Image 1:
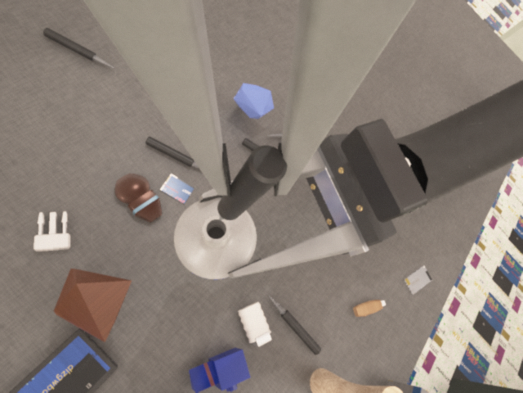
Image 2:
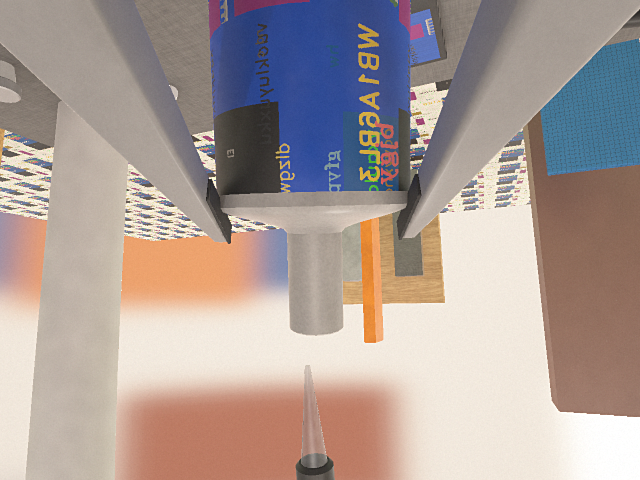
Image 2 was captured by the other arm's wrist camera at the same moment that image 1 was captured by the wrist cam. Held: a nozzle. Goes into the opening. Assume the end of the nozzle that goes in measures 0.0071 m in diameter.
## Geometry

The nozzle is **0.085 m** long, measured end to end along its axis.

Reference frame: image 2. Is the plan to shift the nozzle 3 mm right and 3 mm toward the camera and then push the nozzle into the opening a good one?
No. That move goes the wrong way. Swing the nozzle's back end 2.8 degrees left and 6.8 degrees away from the camera, pivoting on its tip. Move the nozzle 3 mm right and 3 mm away from the camera. Then guide it straight in.
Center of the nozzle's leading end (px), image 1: (220, 218)
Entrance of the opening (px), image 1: (216, 229)
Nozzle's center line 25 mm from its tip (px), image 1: (228, 209)
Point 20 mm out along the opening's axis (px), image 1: (216, 223)
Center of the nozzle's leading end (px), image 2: (307, 365)
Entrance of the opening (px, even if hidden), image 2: (316, 327)
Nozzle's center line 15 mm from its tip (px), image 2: (311, 421)
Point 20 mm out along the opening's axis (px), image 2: (318, 396)
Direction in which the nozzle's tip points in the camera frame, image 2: [-0.07, -1.00, 0.03]
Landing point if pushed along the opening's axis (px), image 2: (306, 331)
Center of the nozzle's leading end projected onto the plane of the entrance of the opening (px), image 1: (220, 222)
